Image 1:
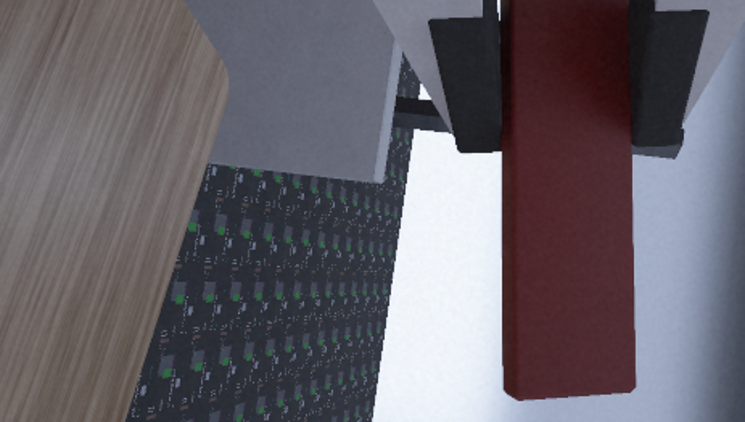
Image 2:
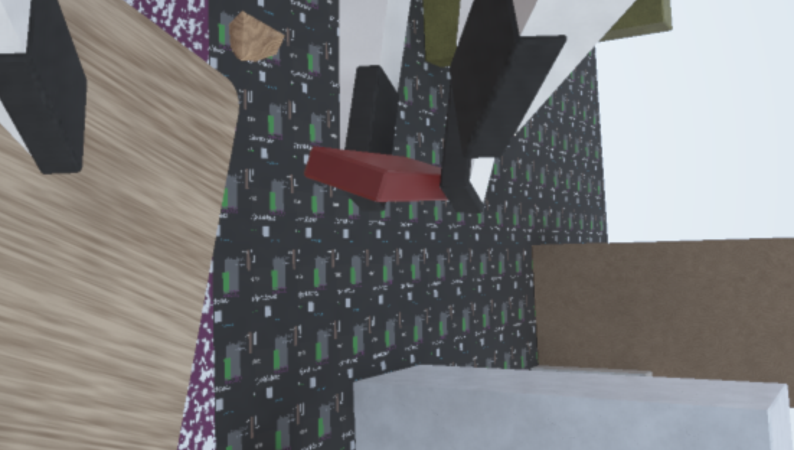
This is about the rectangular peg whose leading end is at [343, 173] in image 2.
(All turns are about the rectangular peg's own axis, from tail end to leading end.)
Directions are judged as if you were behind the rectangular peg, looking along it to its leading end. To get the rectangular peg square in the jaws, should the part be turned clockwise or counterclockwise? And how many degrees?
clockwise, 17.5 degrees
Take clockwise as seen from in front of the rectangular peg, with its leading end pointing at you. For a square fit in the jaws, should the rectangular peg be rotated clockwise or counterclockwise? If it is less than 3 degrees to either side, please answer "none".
counterclockwise
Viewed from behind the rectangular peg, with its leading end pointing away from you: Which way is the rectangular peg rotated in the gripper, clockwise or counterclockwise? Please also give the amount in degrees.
counterclockwise, 17.5 degrees
